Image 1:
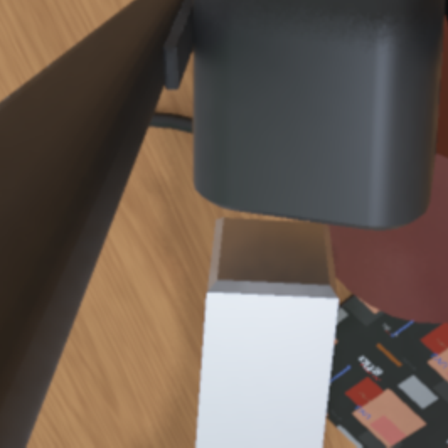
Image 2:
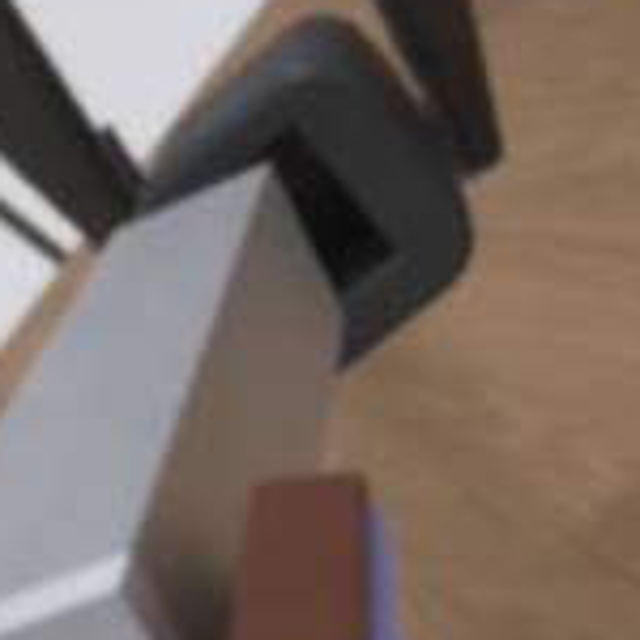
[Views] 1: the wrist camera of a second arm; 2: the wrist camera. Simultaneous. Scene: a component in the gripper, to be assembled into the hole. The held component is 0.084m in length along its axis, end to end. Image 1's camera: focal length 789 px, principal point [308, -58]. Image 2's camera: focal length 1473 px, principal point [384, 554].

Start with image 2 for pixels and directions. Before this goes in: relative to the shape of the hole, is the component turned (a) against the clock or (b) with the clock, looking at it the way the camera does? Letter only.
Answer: b
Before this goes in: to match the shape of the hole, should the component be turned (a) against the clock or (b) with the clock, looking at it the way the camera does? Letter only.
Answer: a
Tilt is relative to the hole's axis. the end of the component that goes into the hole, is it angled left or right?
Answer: right
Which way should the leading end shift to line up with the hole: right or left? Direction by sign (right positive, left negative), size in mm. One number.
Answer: 5.2
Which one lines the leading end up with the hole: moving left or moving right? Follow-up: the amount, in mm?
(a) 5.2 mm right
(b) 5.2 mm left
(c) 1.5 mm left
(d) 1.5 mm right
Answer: a
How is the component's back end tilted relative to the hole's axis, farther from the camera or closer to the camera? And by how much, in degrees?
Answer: farther, 3°
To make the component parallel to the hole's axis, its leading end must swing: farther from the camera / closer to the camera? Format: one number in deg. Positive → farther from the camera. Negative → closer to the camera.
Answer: 3
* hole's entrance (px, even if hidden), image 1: [305, 172]
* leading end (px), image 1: [273, 249]
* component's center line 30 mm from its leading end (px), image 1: [258, 419]
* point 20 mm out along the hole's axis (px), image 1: [302, 290]
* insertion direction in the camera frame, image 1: [0.03, -0.98, -0.20]
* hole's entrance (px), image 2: [284, 243]
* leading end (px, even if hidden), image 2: [232, 270]
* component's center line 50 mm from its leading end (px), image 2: [157, 480]
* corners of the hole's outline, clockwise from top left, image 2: [169, 232], [293, 127], [398, 255], [276, 352]
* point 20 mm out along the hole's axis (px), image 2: [277, 297]
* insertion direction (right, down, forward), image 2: [-0.02, -0.46, 0.89]
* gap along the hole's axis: 11.3 mm
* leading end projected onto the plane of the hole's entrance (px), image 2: [238, 241]
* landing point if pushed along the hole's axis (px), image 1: [275, 179]
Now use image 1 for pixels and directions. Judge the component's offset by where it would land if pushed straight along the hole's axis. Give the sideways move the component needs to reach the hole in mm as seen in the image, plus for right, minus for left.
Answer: +4.6 mm
